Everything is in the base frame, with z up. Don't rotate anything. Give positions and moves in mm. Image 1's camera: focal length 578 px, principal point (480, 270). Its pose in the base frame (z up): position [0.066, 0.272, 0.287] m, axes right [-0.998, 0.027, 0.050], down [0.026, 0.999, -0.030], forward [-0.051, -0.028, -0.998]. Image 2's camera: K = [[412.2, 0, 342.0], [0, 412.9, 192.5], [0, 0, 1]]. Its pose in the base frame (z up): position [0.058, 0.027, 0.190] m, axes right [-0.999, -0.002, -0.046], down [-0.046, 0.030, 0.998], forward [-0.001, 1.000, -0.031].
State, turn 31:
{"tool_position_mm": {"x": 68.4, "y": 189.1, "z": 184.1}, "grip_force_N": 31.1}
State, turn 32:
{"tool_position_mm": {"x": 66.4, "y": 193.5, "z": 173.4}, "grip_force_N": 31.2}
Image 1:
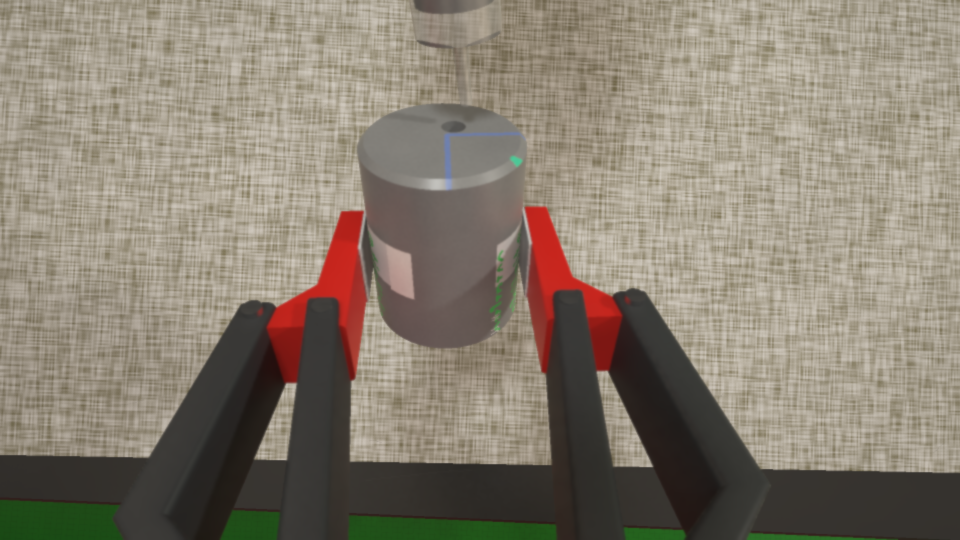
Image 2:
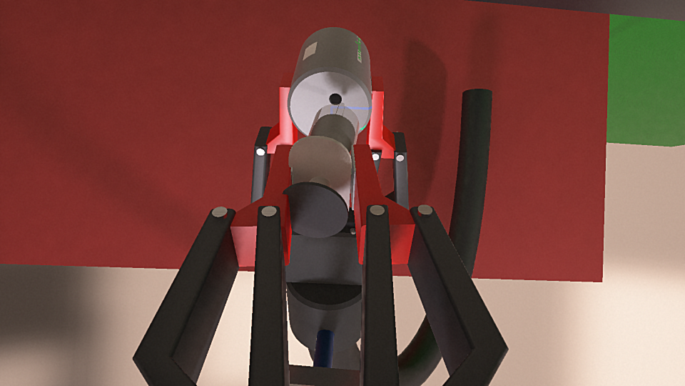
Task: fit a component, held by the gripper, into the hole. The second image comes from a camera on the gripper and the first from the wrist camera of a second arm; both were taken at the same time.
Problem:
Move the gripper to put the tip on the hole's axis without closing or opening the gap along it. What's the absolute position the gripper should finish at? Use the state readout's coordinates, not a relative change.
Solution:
{"x": 69.8, "y": 193.6, "z": 173.5}
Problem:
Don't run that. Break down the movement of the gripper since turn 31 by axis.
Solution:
{"x": -2.0, "y": 4.4, "z": -10.7}
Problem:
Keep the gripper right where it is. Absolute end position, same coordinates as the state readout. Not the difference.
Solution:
{"x": 66.4, "y": 193.5, "z": 173.4}
